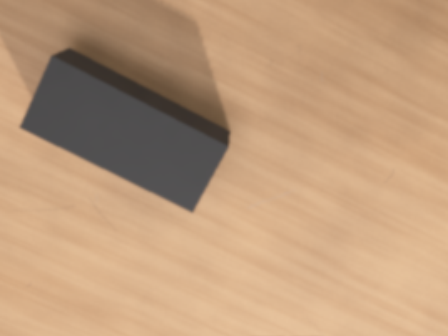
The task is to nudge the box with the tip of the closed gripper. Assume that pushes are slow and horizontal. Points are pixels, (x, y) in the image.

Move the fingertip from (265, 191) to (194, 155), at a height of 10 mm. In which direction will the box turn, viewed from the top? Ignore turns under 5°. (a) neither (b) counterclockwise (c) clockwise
a
